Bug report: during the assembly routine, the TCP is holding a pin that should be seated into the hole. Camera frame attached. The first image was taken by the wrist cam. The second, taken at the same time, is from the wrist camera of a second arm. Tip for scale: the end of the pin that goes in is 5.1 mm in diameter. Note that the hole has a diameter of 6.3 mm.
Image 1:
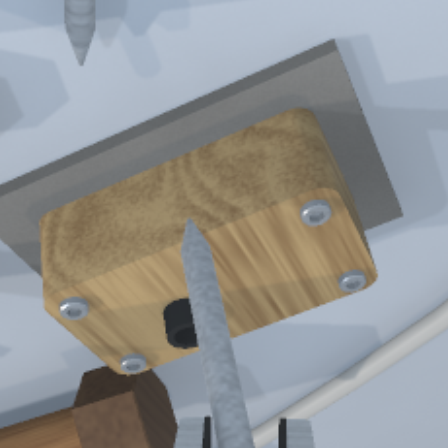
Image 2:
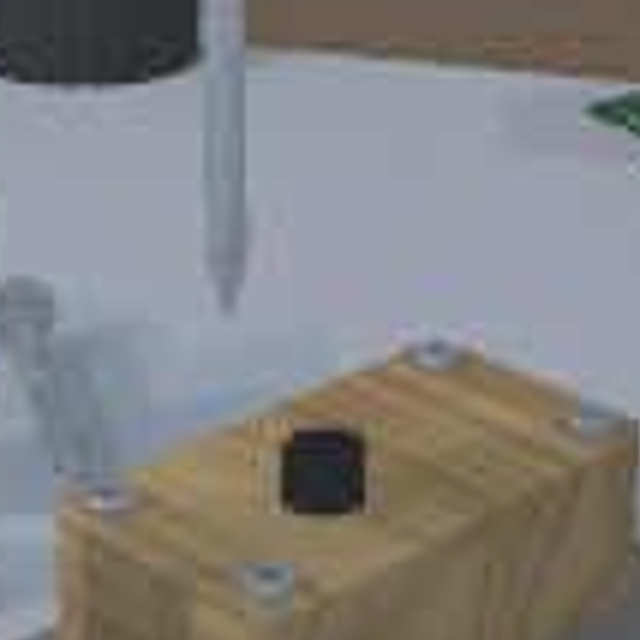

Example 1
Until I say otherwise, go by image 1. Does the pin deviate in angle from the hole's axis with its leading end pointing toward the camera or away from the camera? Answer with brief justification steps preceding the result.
Leading end at (189, 219)
30 mm back along its center line: (216, 353)
If it were straight, that would be at (214, 363)
The difference has a component of 8.8 px toward the camera
At about 3.48 px/mm, that's 8.8 / 3.48 = 2.5 mm
Its tail end leans asin(2.5 / 30) = 5° that way, so its leading end points away from the camera
Answer: Away

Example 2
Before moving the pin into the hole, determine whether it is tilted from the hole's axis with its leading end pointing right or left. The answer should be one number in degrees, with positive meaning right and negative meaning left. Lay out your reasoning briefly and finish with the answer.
Leading end at (189, 219)
30 mm back along its center line: (216, 353)
If it were straight, that would be at (214, 363)
The difference has a component of 3.5 px right
At about 6.51 px/mm, that's 3.5 / 6.51 = 0.5 mm
Its tail end leans asin(0.5 / 30) = 1° that way, so its leading end points left
Answer: -1

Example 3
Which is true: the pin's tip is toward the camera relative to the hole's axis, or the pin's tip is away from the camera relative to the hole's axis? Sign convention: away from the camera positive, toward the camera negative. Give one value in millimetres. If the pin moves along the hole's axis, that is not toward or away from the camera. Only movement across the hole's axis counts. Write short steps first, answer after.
Image 1: leading end at (189, 219), hole at (189, 336)
Image 2: leading end at (227, 316), hole at (324, 445)
Let g be the gap along the axis, d the offset away from image 1's camera, and s the offset to the right in image 1
s ≈ 3.7 mm
In image 1 it looks -20.0 mm out along the axis: 0.83 g + 0.56 d - 0.01 s = -20.0
In image 2 it looks 15.6 mm out along the axis: 0.89 g - 0.41 d + 0.19 s = 15.6
Solving: g = 0.2 mm, d = -35.9 mm
Answer: -35.9

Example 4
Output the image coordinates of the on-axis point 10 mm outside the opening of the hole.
(195, 376)

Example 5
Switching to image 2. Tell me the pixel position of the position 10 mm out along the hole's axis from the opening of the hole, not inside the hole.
(325, 362)

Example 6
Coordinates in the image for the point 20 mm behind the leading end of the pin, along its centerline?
(225, 159)

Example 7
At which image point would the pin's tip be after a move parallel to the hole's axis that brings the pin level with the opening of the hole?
(227, 318)

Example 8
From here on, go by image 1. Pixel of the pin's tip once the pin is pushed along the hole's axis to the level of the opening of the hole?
(188, 218)

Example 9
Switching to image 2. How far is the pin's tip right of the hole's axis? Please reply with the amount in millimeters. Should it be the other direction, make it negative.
-11.3

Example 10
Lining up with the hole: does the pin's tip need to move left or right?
Right

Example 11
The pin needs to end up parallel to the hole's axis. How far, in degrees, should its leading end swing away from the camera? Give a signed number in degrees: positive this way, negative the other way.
5
